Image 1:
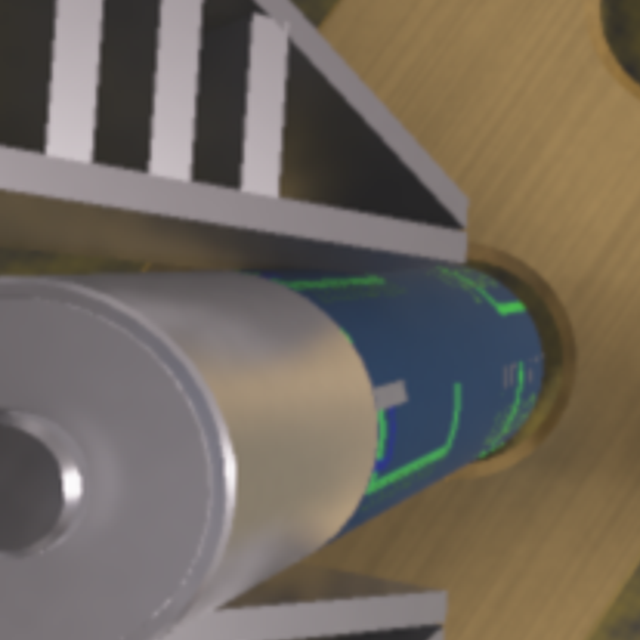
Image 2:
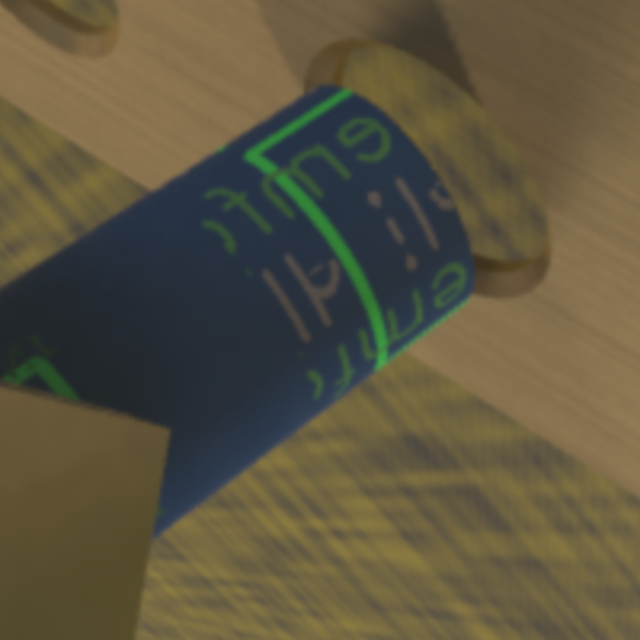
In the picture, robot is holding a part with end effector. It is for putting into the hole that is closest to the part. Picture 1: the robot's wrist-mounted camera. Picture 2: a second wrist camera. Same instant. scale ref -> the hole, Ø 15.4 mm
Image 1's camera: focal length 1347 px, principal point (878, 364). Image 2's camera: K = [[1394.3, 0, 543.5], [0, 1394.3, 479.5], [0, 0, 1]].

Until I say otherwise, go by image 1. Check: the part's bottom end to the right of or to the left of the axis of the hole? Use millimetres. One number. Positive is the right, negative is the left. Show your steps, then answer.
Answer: Tip at (443, 363), hole at (454, 360)
Gap along the axis ≈ 2.4 mm
Pushed straight in, it lands at (450, 364)
Its miss has a component of 4.4 px to the left
Scale that way ≈ 14.0 px/mm
Offset = 4.4 / 14.0 = 0.3 mm
Final answer: -0.3

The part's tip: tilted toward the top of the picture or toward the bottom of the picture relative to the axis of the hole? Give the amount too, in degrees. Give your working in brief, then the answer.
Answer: Tip at (443, 363)
30 mm back along its center line: (266, 413)
If it were straight, that would be at (325, 331)
The difference has a component of 82.1 px toward the bottom of the picture
At about 20.1 px/mm, that's 82.1 / 20.1 = 4.1 mm
Its rear end leans asin(4.1 / 30) = 8° that way, so its tip points toward the top of the picture
Final answer: up, 8 deg

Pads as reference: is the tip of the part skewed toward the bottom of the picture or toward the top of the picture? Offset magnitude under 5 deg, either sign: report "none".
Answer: up

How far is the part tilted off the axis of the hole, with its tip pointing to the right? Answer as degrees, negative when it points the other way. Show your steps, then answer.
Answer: Tip at (443, 363)
30 mm back along its center line: (266, 413)
If it were straight, that would be at (325, 331)
The difference has a component of 59.6 px to the left
At about 21.03 px/mm, that's 59.6 / 21.03 = 2.8 mm
Its rear end leans asin(2.8 / 30) = 5° that way, so its tip points to the right
Final answer: 5

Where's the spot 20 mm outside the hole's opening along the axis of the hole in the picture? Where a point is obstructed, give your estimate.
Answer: (390, 341)

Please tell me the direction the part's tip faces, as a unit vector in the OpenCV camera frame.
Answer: [-0.03, -0.08, 1.00]

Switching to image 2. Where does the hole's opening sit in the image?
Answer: (424, 177)

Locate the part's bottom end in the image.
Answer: (391, 198)

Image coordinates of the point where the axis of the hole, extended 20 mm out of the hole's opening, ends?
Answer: (179, 416)

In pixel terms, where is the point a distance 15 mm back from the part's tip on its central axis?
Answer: (174, 349)

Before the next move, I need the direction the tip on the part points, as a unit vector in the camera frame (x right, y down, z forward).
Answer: [0.71, -0.60, 0.38]

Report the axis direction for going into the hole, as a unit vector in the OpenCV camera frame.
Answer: [0.58, -0.70, 0.42]

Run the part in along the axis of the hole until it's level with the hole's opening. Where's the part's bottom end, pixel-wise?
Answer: (418, 172)

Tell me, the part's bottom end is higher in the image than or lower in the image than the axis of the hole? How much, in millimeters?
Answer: higher, 0.4 mm

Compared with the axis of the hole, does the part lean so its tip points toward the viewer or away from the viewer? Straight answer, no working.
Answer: toward
